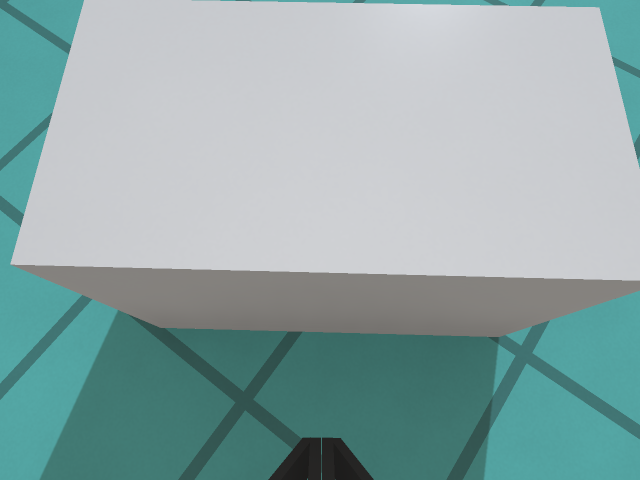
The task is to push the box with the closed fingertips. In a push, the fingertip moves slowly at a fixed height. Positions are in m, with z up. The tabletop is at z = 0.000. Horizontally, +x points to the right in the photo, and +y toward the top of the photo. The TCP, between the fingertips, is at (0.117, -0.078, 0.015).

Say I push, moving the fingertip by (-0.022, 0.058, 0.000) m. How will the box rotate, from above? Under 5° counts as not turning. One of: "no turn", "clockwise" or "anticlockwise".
clockwise
